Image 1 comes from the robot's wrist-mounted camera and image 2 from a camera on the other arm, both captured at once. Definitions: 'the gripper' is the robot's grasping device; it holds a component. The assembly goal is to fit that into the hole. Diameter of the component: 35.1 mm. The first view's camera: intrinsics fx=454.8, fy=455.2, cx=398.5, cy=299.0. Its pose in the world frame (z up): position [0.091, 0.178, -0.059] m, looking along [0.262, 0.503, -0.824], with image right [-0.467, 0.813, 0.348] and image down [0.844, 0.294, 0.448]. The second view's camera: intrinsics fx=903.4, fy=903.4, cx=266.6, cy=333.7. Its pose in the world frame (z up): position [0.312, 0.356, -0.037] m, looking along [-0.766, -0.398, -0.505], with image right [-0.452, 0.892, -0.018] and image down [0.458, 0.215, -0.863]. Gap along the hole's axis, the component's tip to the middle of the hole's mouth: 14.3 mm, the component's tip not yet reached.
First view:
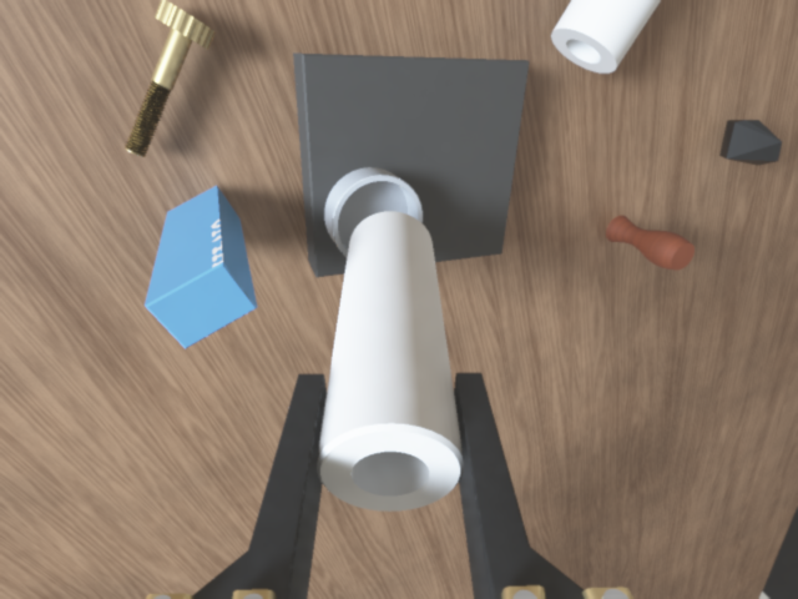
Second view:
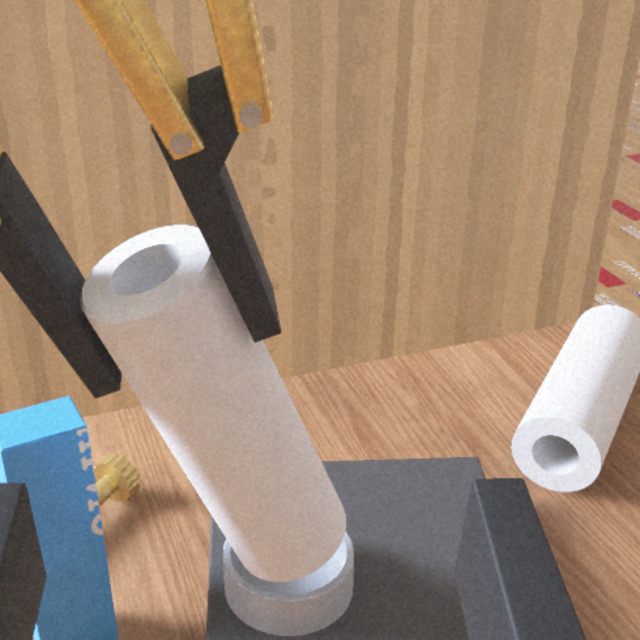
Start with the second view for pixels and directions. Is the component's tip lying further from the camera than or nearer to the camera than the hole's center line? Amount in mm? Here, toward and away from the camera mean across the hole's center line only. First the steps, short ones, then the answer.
The second view: tip at (291, 531), hole at (288, 550)
The first view: tip at (391, 249), hole at (379, 223)
Let g be the gap along the axis, d the offset away from the second view's camera, and s the offset to the right in the second view
s ≈ 0.9 mm
In the second view it looks 5.6 mm out along the axis: 0.72 g + 0.69 d = 5.6
In the first view it looks 11.1 mm out along the axis: 0.44 g - 0.63 d + 0.64 s = 11.1
Solving: g = 14.2 mm, d = -6.8 mm
So: nearer, 6.8 mm

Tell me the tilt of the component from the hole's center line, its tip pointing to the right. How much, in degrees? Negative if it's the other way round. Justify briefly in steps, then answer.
Tip at (291, 531)
50 mm back along its center line: (231, 423)
If it were straight, that would be at (290, 395)
The difference has a component of 58.6 px to the left
At about 3.64 px/mm, that's 58.6 / 3.64 = 16.1 mm
Its back end leans asin(16.1 / 50) = 19° that way, so its tip points to the right
So: 19

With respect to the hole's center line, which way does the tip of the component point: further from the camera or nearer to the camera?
further
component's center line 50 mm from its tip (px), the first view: (390, 325)
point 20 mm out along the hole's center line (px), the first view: (394, 238)
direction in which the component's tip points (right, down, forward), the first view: [-0.01, -0.60, 0.80]
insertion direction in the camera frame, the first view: [-0.35, -0.45, 0.82]
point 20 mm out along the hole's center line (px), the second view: (288, 502)
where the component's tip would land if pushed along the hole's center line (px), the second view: (291, 566)
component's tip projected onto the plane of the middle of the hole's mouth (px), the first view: (380, 238)
